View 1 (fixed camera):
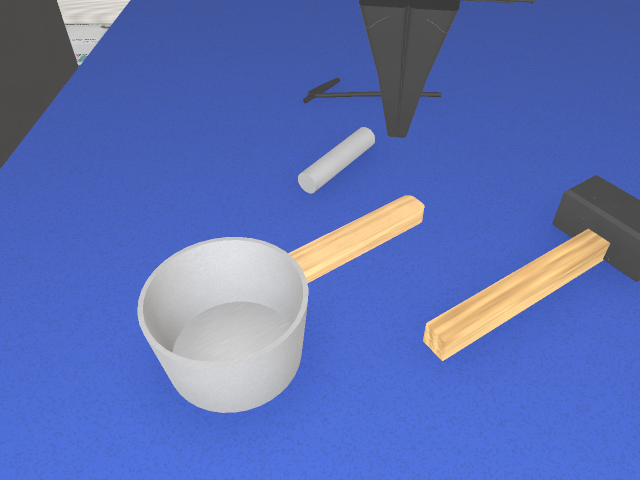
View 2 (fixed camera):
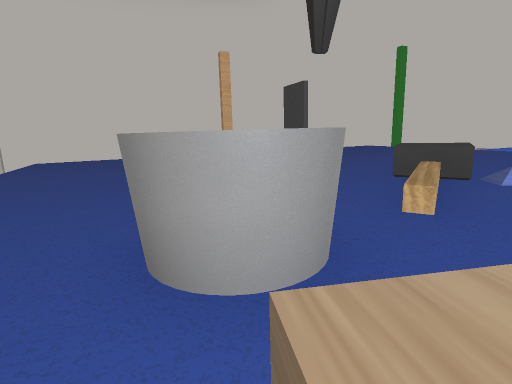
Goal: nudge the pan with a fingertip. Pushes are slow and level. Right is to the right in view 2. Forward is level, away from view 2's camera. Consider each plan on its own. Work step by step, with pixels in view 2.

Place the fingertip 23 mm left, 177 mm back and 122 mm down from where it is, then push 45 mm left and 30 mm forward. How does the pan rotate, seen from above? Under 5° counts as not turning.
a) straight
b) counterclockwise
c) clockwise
Center of mass: [245, 198]
Path: [349, 263] to [243, 240]
Looking along the push, its line passes 20 mm left of the center of mass.
Pushing on the left turns it clockwise.
Answer: c

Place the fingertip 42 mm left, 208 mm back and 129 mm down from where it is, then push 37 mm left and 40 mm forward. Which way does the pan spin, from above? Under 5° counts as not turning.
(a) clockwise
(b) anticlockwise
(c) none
Center of mass: [245, 198]
Path: [316, 327] to [216, 271]
Looking along the push, its line passes 39 mm left of the center of mass.
Pushing on the left turns it clockwise.
Answer: a

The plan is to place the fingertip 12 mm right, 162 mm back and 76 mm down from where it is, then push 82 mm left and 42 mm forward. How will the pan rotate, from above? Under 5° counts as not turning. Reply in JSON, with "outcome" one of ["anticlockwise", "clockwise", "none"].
Center of mass: [245, 198]
Path: [424, 145] to [238, 146]
Looking along the push, its line passes 1 mm right of the center of mass.
That leaves almost no lever to turn it.
Answer: {"outcome": "none"}
